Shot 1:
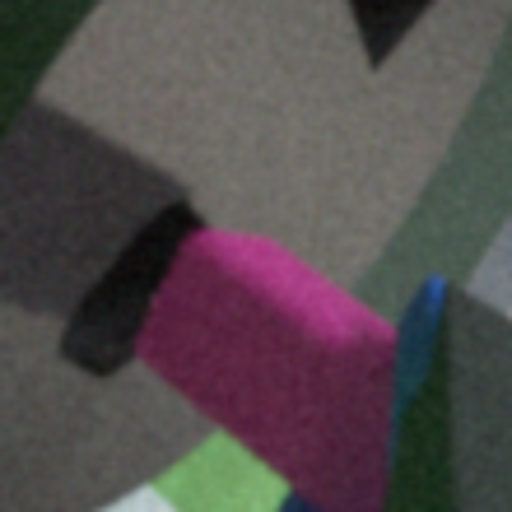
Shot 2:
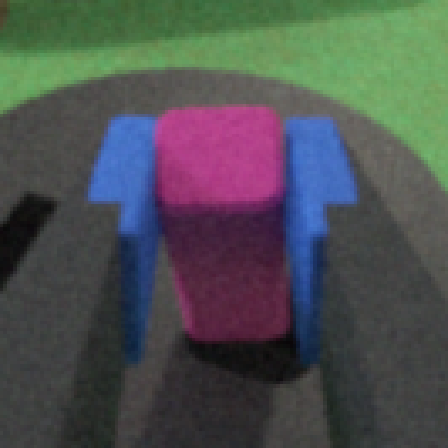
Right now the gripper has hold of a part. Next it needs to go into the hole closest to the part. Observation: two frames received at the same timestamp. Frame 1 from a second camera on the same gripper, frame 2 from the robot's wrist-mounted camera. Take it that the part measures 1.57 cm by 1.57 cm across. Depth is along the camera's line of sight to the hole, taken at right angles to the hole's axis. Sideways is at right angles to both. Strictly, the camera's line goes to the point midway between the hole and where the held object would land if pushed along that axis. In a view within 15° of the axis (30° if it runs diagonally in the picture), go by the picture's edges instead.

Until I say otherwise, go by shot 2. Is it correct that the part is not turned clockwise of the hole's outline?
Yes

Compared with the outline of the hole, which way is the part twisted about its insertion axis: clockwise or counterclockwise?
It's twisted counterclockwise.

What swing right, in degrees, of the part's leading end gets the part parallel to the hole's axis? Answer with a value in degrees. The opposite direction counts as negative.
-4

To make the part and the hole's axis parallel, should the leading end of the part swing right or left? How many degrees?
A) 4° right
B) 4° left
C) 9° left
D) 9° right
B

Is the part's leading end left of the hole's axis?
yes

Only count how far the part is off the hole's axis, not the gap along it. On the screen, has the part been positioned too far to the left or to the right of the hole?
It has been positioned too far to the left.

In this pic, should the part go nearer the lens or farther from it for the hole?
Nearer

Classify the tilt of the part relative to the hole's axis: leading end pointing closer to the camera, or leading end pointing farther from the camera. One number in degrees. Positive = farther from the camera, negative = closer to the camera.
11

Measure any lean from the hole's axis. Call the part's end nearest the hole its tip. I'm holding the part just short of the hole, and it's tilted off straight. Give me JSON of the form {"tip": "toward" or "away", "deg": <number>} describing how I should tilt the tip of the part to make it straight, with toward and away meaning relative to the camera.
{"tip": "toward", "deg": 11}
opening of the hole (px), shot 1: [141, 293]
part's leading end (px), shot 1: [201, 294]
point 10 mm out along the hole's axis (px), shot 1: [210, 349]
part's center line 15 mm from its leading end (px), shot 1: [301, 373]
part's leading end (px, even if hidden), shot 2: [237, 296]
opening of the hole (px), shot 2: [259, 323]
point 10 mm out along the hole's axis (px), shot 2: [261, 285]
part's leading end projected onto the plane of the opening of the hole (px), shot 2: [236, 316]
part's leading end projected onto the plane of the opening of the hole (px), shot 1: [164, 264]

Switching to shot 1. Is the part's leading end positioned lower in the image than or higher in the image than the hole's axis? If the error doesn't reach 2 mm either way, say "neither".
higher
